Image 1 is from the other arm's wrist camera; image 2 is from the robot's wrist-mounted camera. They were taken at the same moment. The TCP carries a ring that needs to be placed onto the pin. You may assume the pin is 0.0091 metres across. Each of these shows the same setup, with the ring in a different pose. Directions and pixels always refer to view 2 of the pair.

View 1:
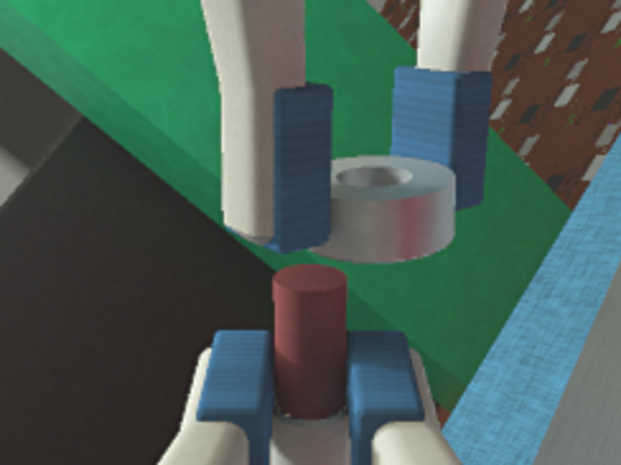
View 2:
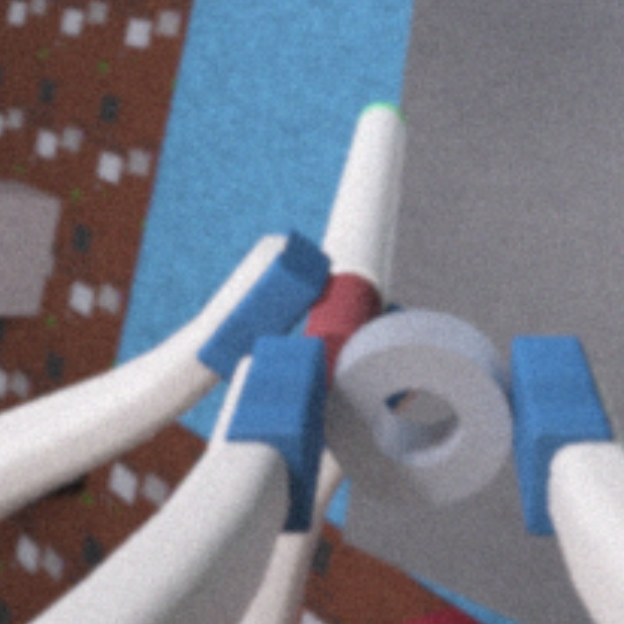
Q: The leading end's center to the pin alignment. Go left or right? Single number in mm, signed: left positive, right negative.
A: 10
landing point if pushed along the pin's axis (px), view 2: x=421, y=372
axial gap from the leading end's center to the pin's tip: 4 mm

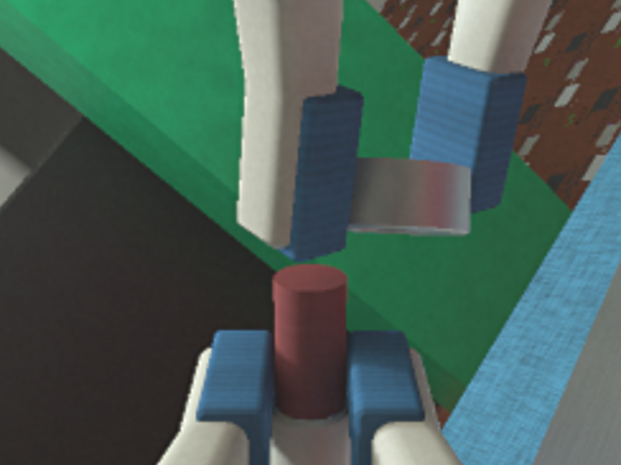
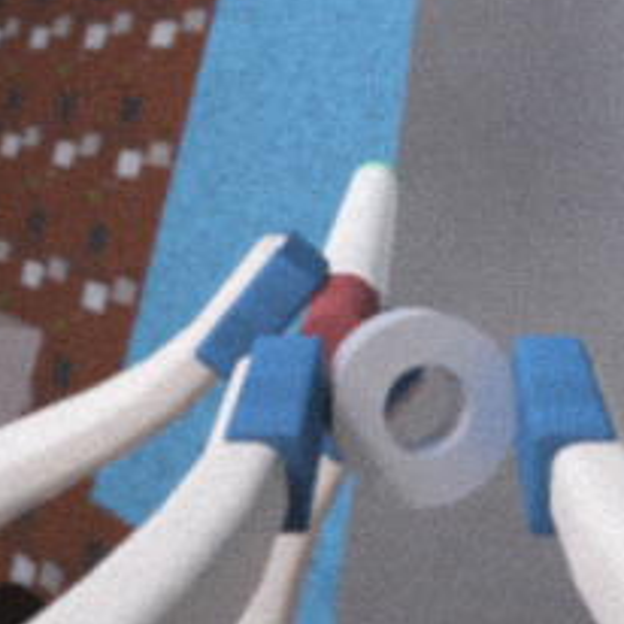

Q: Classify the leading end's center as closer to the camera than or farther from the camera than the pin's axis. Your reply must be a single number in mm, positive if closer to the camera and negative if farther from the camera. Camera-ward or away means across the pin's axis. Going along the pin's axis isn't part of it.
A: -3

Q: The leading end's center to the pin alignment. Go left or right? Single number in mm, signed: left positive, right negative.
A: 10

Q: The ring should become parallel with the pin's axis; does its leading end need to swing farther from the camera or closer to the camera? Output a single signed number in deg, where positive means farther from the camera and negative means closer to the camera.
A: -16
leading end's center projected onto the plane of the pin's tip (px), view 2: x=410, y=380
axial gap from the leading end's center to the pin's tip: 5 mm

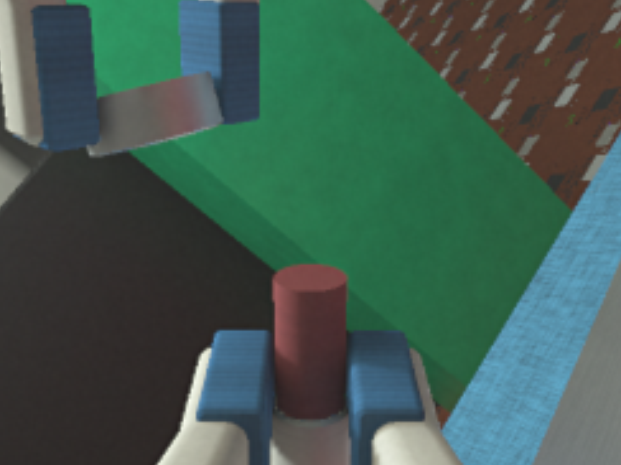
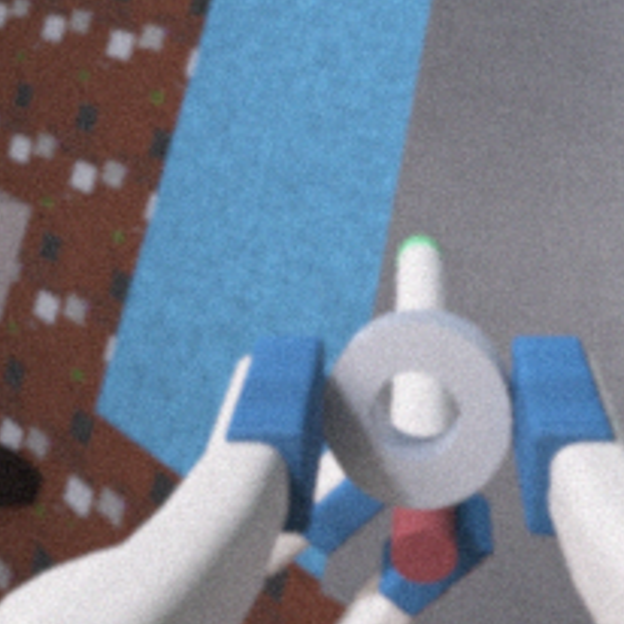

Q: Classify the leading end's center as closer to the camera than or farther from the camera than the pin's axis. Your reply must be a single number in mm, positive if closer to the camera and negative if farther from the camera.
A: 33

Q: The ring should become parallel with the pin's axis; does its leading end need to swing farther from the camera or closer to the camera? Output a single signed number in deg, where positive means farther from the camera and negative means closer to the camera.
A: -14
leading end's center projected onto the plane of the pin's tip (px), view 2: x=421, y=343
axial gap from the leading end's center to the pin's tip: 13 mm

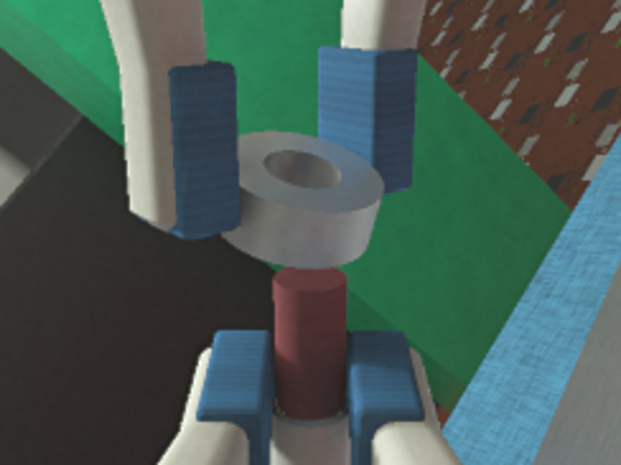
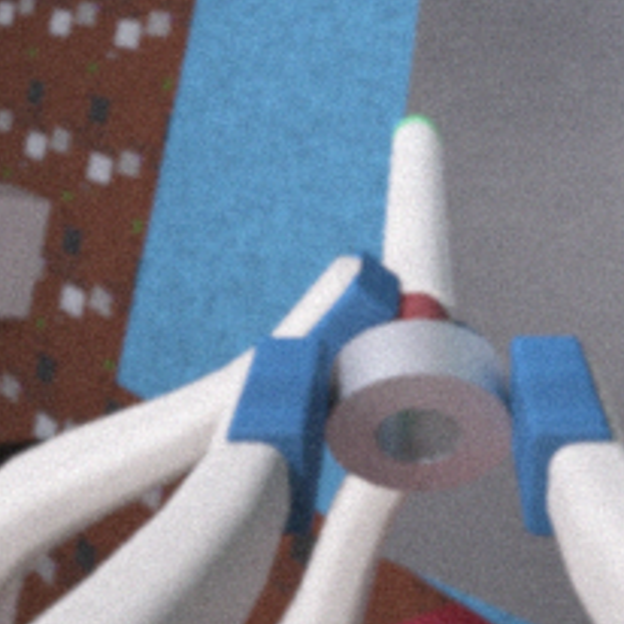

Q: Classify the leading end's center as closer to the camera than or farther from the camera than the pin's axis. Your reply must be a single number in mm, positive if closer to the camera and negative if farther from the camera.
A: 4

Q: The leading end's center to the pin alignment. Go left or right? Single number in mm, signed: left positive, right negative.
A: 0

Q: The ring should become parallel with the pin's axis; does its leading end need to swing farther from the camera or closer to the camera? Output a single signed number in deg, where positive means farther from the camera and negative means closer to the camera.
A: 18
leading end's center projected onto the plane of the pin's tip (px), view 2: x=417, y=355
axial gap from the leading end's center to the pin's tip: 6 mm
